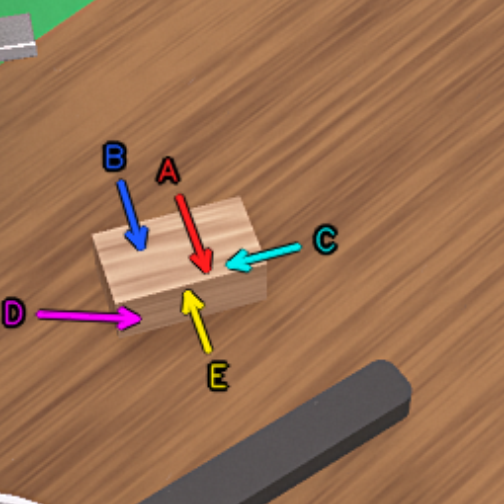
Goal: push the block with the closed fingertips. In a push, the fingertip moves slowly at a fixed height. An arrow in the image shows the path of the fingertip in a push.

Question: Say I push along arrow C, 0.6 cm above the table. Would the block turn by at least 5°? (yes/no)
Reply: no
